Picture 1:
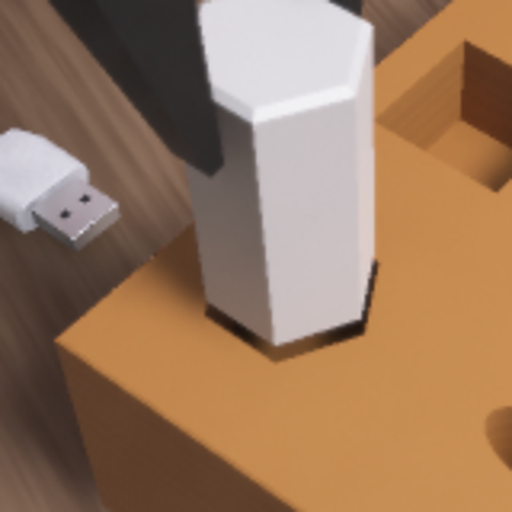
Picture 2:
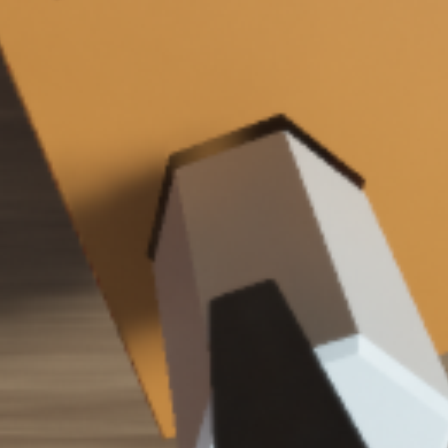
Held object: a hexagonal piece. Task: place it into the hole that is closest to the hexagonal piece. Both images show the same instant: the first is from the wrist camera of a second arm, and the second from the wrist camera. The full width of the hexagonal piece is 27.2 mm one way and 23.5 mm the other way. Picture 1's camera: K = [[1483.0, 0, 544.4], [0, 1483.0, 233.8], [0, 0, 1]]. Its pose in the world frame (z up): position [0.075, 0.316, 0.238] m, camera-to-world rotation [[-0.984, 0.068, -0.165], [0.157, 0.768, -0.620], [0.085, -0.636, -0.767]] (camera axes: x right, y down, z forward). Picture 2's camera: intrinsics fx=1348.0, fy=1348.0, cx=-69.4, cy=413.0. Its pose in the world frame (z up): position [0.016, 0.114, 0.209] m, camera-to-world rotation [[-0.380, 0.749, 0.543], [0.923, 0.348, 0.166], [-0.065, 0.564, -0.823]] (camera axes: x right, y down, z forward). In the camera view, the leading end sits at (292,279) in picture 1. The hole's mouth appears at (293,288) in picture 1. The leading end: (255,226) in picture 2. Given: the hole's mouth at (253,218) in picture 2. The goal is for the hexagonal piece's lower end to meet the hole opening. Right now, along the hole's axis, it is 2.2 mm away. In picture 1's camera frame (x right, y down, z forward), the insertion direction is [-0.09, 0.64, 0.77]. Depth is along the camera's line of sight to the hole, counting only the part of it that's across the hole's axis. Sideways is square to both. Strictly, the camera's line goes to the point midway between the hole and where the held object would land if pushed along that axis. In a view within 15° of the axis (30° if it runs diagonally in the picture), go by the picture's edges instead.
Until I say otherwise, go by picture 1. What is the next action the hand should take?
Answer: It's lined up and straight, so push it straight in.
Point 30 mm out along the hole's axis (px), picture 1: (283,159)
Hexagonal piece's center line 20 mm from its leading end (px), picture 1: (285,195)
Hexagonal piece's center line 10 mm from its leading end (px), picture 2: (265,263)
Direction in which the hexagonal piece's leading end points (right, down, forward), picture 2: [0.07, -0.56, 0.82]
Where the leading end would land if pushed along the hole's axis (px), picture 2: (253,218)
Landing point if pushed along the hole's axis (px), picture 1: (293,288)
